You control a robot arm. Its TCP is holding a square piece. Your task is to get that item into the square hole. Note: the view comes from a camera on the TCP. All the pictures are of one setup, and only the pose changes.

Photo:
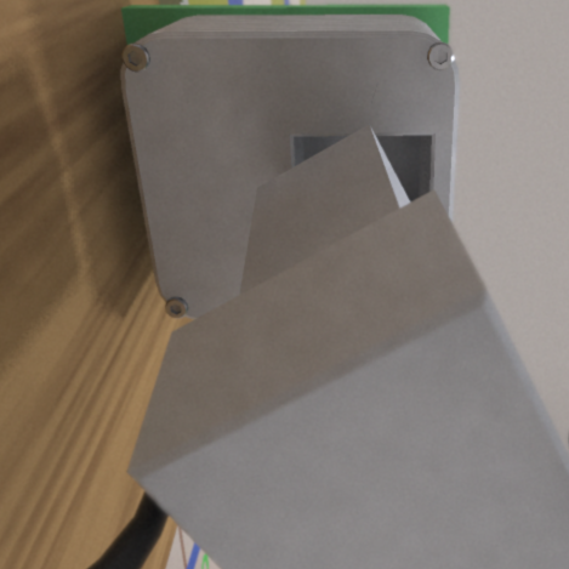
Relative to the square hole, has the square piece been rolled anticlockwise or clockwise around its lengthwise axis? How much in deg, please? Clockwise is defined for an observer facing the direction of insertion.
Anticlockwise, 27.8 degrees
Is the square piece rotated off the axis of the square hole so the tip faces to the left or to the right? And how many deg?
Left, 3.6 degrees

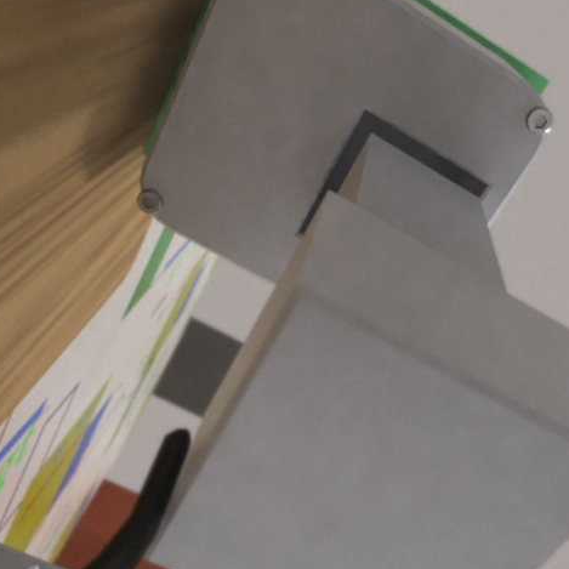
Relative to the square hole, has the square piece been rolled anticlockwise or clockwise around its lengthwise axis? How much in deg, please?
0.0 degrees
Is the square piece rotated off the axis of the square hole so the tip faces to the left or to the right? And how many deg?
Right, 0.1 degrees

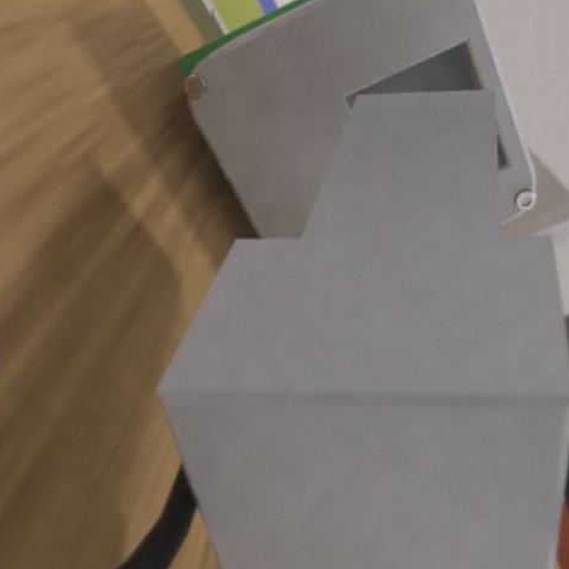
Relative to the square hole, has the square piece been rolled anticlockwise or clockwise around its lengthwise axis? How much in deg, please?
Clockwise, 19.8 degrees
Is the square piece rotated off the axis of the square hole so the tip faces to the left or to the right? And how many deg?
Right, 6.1 degrees

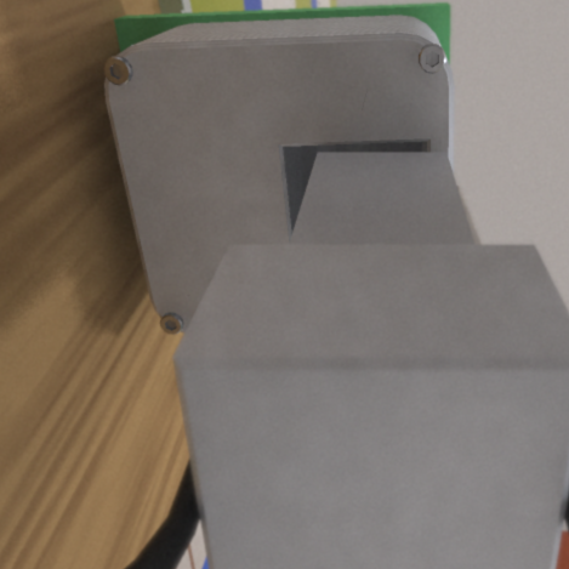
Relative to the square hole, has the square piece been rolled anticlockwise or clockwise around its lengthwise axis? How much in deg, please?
Clockwise, 2.1 degrees
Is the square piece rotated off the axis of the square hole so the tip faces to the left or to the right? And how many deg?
Left, 0.7 degrees

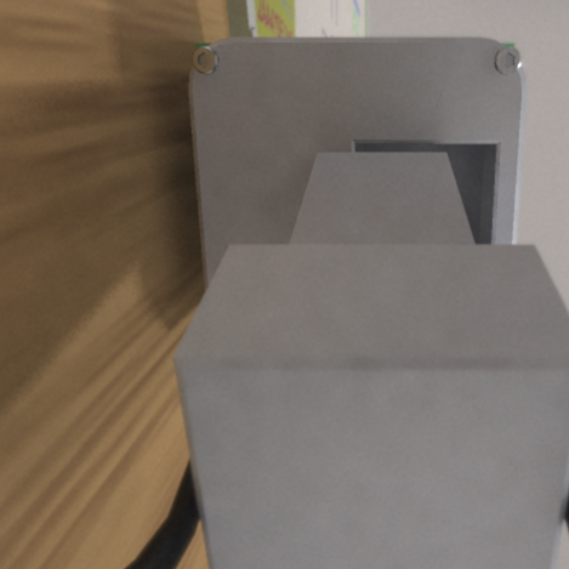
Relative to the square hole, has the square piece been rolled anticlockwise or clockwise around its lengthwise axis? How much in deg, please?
0.0 degrees
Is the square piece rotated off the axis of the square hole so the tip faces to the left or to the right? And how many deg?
Left, 2.2 degrees
